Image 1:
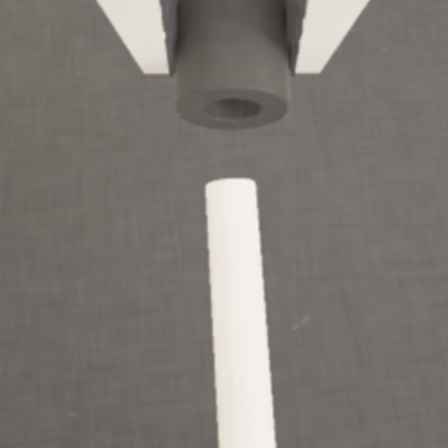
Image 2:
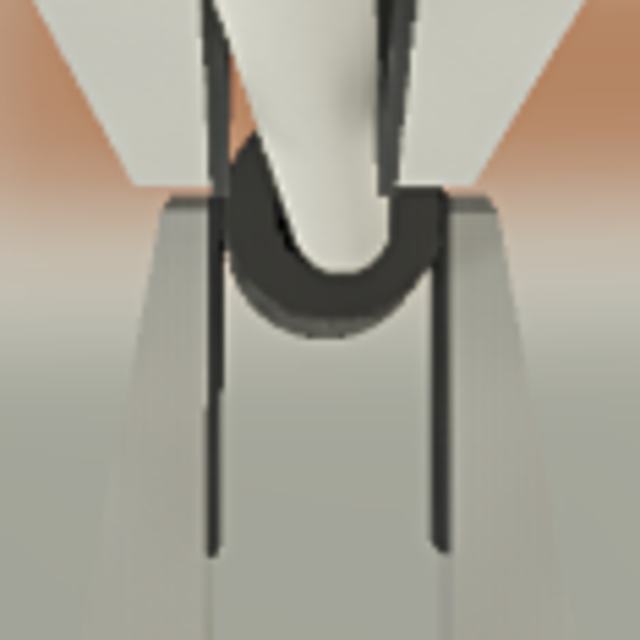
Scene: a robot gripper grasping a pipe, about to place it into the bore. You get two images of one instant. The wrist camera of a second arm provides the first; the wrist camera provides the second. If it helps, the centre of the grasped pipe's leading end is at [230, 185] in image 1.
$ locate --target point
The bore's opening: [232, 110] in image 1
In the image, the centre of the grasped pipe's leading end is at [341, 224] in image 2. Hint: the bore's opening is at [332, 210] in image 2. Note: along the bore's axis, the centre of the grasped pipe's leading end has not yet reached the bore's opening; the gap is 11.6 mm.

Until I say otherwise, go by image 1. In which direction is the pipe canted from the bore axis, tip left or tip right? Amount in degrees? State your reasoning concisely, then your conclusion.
Tip at [230, 185]
20 mm back along its center line: [240, 344]
If it were straight, that would be at [231, 343]
The difference has a component of 9.1 px right
At about 8.11 px/mm, that's 9.1 / 8.11 = 1.1 mm
Its back end leans asin(1.1 / 20) = 3° that way, so its tip points left
Answer: Left, 3°
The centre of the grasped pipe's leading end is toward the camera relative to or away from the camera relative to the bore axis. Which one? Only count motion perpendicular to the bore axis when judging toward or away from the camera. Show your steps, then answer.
Tip at [230, 185], bore at [232, 110]
Gap along the axis ≈ 11.6 mm
Pushed straight in, it lands at [229, 104]
Its miss has a component of 5.8 px toward the camera
Scale that way ≈ 2.65 px/mm
Offset = 5.8 / 2.65 = 2.2 mm
Answer: Toward
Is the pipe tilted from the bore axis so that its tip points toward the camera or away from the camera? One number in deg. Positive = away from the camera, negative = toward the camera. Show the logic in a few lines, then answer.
If it were straight, the pipe would be seen about 74° from end-on
It's seen about 77° from end-on
Its back end leans 77 - 74 = 3° away from the camera, so its tip points toward the camera
Answer: -3
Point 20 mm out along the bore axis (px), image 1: [233, 251]
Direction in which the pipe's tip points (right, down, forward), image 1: [-0.07, -0.92, 0.40]
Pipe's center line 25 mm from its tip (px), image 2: [329, 161]
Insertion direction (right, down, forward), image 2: [-0.06, 0.13, 0.99]
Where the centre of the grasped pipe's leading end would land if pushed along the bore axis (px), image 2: [337, 239]
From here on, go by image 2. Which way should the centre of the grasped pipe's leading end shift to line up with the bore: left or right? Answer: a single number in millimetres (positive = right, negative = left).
-0.4
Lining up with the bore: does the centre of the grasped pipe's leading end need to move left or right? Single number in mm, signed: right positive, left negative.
-0.4
